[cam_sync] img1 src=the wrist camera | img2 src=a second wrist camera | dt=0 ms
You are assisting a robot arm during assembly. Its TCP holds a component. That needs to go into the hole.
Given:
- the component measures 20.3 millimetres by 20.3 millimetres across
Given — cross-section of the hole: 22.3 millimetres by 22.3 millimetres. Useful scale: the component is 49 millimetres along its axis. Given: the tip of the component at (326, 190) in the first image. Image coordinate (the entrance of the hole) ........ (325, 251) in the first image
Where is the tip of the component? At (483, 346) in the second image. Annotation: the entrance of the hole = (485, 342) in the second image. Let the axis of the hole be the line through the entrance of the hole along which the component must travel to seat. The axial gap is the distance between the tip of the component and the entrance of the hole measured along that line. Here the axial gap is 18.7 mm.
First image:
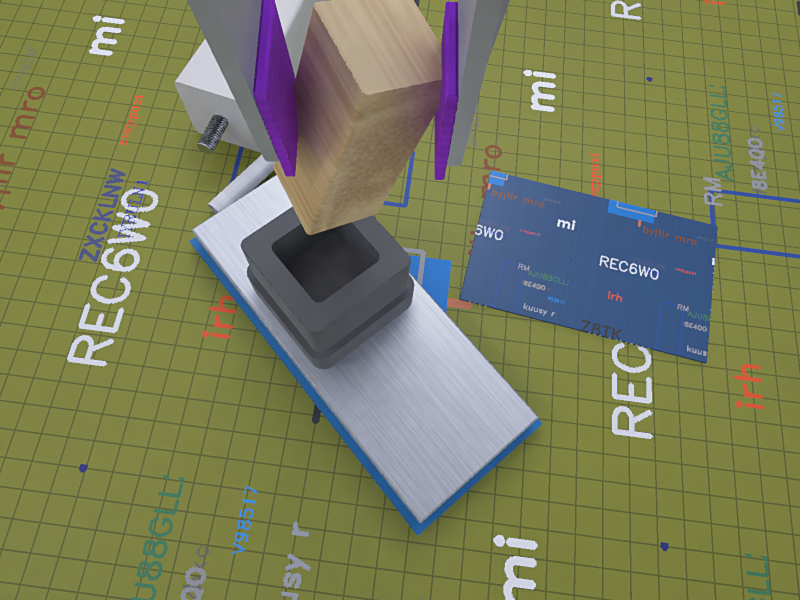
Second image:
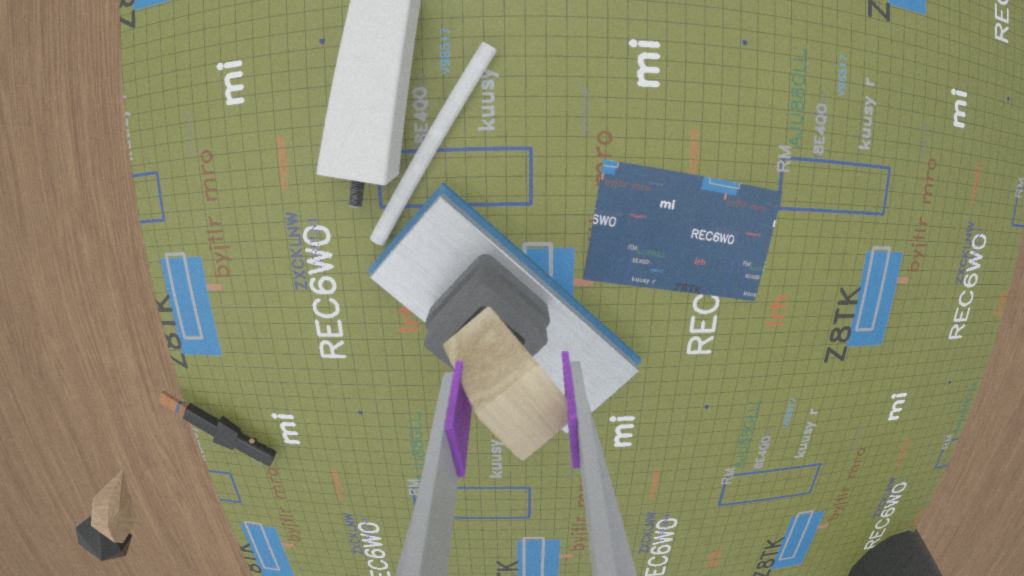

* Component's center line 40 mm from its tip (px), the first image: (372, 77)
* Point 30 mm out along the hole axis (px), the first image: (314, 194)
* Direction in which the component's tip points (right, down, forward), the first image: [-0.32, 0.38, 0.87]
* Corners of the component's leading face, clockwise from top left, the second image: (441, 345), (488, 305), (524, 347), (479, 384)
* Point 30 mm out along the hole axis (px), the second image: (481, 384)
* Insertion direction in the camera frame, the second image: [0.00, -0.37, 0.93]
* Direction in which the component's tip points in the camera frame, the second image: [-0.29, -0.27, 0.92]
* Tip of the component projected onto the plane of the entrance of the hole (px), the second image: (485, 323)
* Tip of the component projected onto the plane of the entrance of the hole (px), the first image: (332, 225)
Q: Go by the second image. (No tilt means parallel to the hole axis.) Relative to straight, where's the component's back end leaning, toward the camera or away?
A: It's leaning toward the camera.
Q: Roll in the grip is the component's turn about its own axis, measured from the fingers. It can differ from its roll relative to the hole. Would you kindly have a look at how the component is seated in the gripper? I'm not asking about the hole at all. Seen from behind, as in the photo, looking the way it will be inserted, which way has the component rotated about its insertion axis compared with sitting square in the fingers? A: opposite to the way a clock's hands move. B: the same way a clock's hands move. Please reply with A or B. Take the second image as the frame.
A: A
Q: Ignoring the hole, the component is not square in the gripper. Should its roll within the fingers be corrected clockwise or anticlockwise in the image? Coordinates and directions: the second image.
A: Clockwise
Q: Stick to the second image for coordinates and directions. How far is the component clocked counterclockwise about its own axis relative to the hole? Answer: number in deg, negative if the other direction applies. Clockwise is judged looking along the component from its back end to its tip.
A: -10.9
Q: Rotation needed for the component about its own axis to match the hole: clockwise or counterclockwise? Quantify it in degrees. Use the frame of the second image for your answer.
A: Counterclockwise, 10.9°
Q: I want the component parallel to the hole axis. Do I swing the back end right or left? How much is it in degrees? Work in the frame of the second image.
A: Left, 15.8°
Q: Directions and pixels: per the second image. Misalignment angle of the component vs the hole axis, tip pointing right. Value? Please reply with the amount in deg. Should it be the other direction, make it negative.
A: -15.8
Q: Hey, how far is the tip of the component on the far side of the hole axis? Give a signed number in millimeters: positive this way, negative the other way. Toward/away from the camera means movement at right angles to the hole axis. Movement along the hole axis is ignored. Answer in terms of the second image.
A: -8
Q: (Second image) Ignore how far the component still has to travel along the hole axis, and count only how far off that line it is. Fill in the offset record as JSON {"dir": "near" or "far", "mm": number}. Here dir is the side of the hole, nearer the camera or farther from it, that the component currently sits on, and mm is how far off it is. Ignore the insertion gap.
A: {"dir": "near", "mm": 8}
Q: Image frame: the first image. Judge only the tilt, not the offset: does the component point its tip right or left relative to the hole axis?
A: Left
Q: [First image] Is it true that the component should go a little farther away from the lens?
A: No
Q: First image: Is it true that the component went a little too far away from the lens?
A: Yes
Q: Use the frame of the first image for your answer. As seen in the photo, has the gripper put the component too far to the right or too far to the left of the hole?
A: It has put it too far to the right.
